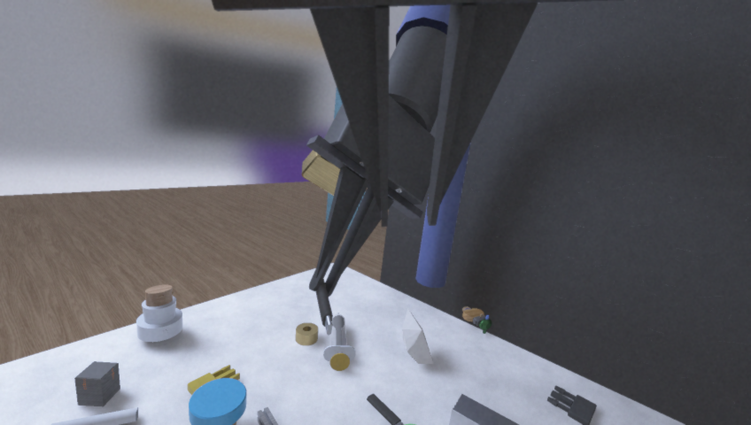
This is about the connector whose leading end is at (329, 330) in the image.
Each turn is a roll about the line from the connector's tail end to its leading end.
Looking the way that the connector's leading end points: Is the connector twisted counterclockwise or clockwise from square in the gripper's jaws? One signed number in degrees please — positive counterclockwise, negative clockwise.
-31

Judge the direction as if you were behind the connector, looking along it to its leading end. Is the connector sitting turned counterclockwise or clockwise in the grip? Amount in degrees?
Clockwise, 31°

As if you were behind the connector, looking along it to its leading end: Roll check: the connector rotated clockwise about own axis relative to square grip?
Yes

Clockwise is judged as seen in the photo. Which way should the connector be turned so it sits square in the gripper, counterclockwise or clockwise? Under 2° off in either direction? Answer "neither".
Clockwise
